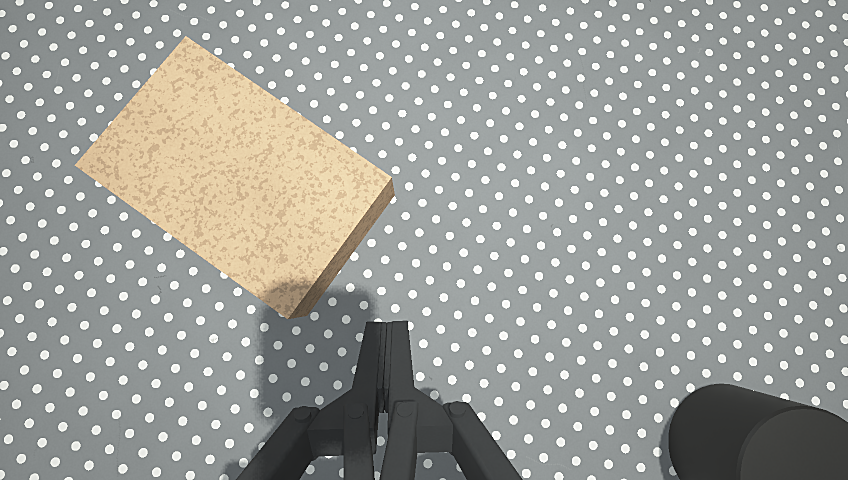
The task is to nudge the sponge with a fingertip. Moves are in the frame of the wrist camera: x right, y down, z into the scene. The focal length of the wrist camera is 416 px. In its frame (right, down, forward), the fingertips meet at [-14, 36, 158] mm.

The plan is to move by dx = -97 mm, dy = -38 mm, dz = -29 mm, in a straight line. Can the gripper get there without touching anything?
No

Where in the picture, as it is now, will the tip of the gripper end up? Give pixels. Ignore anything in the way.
[67, 231]

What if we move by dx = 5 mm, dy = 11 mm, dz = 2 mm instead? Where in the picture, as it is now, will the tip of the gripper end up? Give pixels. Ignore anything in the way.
[400, 362]

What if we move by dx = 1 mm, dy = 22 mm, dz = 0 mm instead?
[391, 391]
